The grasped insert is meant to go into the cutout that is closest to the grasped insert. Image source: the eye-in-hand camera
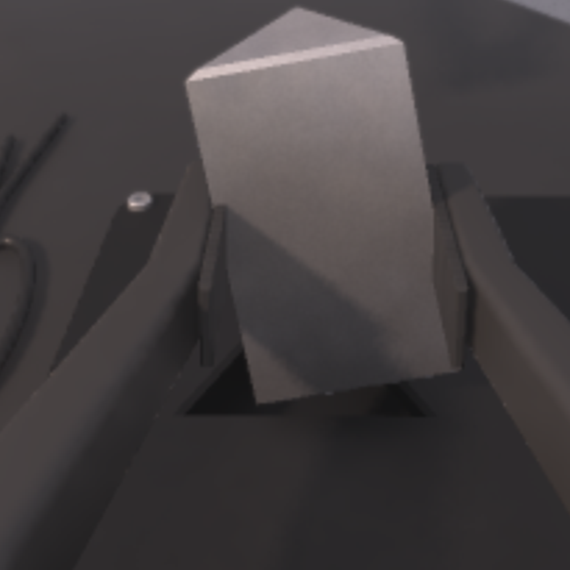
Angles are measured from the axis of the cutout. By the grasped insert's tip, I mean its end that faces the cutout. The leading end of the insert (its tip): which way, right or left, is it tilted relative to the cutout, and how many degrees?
Right, 11°
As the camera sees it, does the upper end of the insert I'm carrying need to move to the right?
Yes
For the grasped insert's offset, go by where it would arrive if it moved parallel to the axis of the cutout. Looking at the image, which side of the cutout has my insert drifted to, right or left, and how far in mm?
Right, 9.4 mm
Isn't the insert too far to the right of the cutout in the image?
Yes
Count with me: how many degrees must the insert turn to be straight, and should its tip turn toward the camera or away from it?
3 degrees, away from the camera.
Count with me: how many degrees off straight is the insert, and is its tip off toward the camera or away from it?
3 degrees, toward the camera.
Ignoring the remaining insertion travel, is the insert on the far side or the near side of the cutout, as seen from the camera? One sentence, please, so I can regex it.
It is on the near side.
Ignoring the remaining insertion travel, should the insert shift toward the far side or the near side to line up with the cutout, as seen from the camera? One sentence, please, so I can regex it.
It should shift toward the far side.
